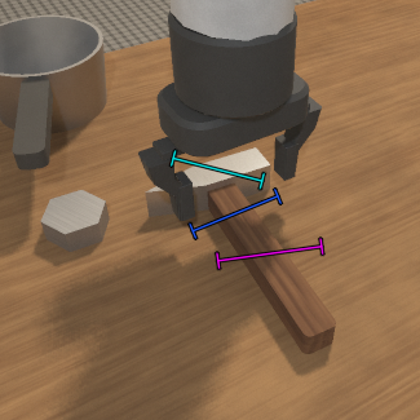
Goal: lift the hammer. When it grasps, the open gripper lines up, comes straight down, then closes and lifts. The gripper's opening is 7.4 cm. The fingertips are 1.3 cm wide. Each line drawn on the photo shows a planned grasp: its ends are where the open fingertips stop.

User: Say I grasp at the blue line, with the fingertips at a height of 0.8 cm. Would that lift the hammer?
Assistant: Yes
